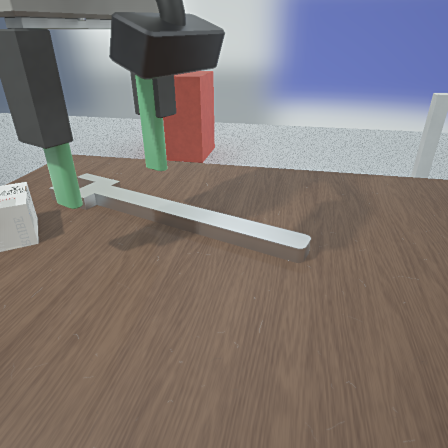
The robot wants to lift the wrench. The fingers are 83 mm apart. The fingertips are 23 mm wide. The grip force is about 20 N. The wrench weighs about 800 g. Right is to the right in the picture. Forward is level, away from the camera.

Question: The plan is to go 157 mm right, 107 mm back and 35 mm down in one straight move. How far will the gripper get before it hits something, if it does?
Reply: All the way
